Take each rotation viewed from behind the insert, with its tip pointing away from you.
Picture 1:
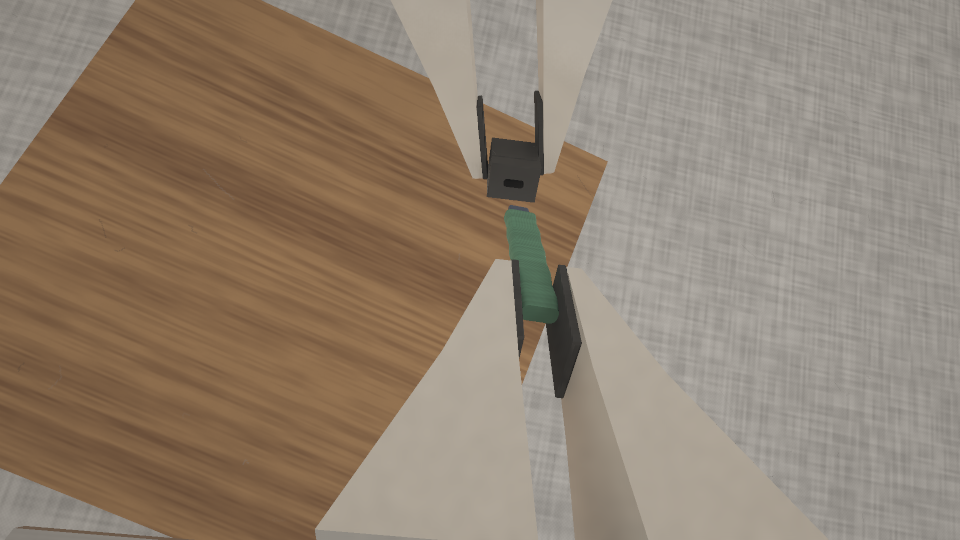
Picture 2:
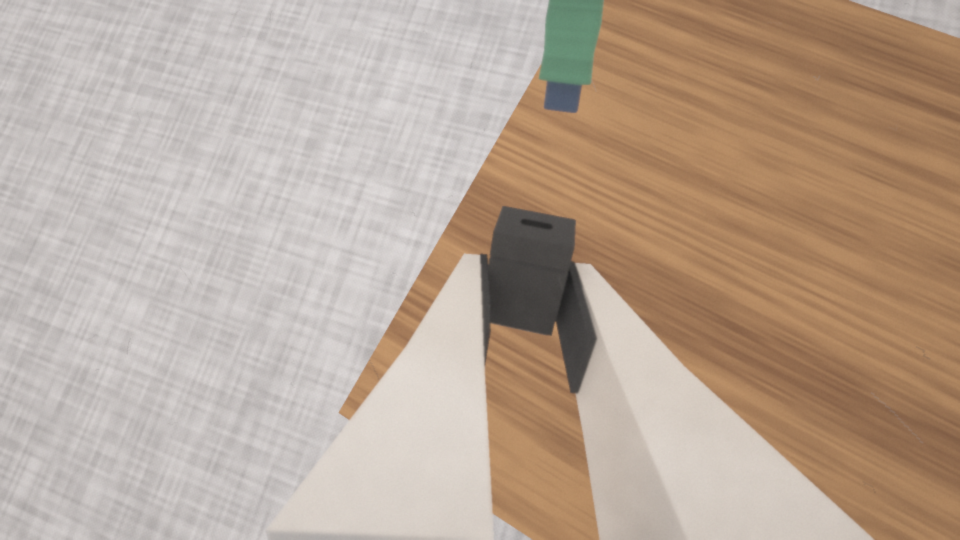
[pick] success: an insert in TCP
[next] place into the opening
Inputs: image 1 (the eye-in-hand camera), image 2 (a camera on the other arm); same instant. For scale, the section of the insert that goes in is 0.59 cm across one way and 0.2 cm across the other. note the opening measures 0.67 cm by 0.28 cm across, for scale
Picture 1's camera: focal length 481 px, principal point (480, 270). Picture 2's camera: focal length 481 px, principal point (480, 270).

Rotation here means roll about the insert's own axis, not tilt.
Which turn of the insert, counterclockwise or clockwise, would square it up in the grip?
counterclockwise

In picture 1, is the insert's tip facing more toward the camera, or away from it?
away
